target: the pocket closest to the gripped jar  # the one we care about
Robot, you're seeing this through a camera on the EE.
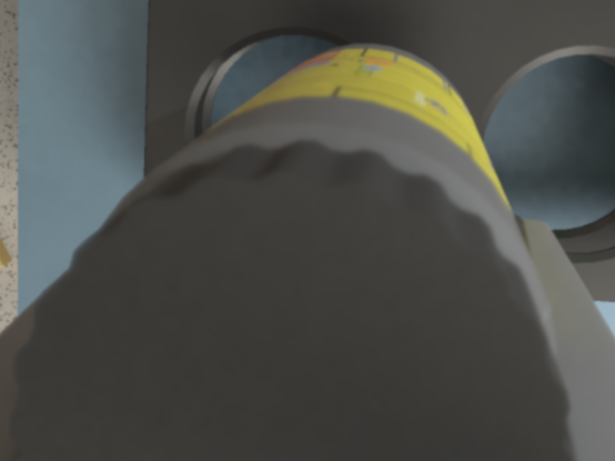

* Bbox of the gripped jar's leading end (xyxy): [266, 52, 467, 249]
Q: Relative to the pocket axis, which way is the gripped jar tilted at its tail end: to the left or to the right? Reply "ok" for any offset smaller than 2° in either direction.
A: Left
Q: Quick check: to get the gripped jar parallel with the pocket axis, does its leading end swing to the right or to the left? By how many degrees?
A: Left, 4°
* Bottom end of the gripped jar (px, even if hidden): (365, 153)
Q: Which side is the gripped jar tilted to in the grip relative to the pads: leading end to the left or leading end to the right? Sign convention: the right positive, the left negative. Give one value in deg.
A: 0
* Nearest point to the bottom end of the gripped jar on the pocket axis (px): (287, 149)
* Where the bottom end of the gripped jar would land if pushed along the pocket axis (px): (364, 140)
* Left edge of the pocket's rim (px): (192, 137)
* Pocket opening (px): (293, 137)
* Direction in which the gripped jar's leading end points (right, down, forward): [0.09, -0.19, 0.98]
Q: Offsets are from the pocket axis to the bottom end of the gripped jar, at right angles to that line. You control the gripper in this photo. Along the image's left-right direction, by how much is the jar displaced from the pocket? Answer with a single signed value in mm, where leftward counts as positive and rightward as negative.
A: -17.2 mm
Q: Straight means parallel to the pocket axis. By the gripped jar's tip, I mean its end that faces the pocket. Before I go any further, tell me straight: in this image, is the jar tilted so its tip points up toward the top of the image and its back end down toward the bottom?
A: Yes
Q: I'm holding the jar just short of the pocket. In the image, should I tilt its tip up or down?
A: Down
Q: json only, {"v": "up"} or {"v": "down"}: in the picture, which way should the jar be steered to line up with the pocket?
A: {"v": "up"}
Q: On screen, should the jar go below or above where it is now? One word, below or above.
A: above
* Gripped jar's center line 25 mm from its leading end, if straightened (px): (367, 174)
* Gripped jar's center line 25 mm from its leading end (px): (357, 181)
